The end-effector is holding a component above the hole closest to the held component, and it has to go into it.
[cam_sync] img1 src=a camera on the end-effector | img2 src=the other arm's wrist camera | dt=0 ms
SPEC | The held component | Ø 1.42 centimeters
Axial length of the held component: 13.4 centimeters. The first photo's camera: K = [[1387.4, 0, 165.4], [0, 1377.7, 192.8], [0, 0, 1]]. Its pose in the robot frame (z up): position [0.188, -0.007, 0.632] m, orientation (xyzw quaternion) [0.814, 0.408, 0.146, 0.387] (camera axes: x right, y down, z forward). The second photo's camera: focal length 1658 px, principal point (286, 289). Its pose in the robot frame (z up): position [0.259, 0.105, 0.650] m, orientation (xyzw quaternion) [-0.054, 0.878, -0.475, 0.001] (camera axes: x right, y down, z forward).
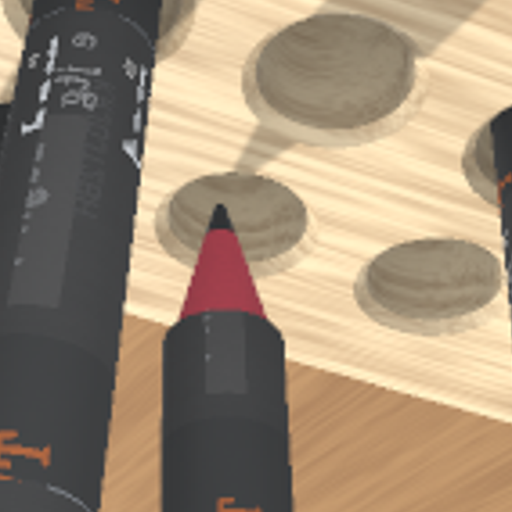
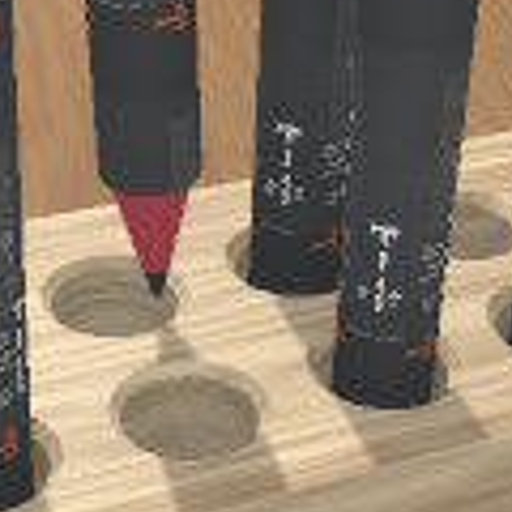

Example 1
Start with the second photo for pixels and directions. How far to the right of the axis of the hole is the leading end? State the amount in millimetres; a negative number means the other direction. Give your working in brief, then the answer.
Leading end at (157, 294), hole at (114, 294)
Gap along the axis ≈ 2.4 mm
Pushed straight in, it lands at (157, 307)
Its miss has a component of 42.2 px right
Scale that way ≈ 6.91 px/mm
Offset = 42.2 / 6.91 = 6.1 mm
Answer: 6.1
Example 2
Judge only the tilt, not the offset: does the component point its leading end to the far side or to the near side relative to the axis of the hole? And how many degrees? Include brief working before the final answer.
If it were straight, the component would be seen about 56° from end-on
It's seen about 54° from end-on
Its rear end leans 56 - 54 = 2° to the near side, so its leading end points to the far side
Answer: 2 degrees to the far side
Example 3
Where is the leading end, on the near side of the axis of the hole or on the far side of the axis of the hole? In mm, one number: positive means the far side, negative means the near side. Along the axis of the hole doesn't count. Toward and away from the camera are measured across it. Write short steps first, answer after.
The second photo: leading end at (157, 294), hole at (114, 294)
The first photo: leading end at (220, 207), hole at (236, 228)
Let g be the gap along the axis, d the offset away from the second photo's camera, and s the offset to the right in the second photo
s ≈ 6.1 mm
In the second photo it looks 0.0 mm out along the axis: 0.83 g + 0.55 d - 0.01 s = 0.0
In the first photo it looks -2.2 mm across the axis (right is positive): -0.66 d - 0.75 s = -2.2
Solving: g = 2.5 mm, d = -3.6 mm
Answer: -3.6
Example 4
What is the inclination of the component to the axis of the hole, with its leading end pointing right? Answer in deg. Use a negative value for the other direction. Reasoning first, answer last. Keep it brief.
Leading end at (157, 294)
30 mm back along its center line: (147, 112)
If it were straight, that would be at (158, 107)
The difference has a component of 11.8 px left
At about 7.51 px/mm, that's 11.8 / 7.51 = 1.6 mm
Its rear end leans asin(1.6 / 30) = 3° that way, so its leading end points right
Answer: 3
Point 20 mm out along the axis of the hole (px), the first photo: (229, 353)
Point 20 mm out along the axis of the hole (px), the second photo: (113, 175)
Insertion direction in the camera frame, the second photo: [-0.05, 0.83, 0.55]
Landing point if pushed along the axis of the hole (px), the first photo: (221, 193)
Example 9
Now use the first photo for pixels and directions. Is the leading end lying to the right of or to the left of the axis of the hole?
Left
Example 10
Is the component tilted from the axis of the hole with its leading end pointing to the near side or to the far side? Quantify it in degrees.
0 degrees
